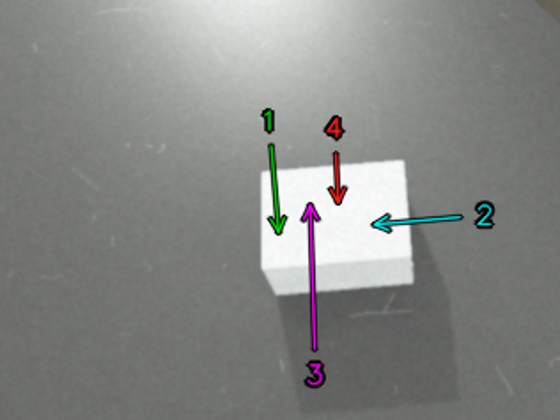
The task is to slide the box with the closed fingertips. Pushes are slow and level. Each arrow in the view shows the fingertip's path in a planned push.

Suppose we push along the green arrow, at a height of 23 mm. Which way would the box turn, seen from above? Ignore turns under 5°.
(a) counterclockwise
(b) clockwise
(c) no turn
a
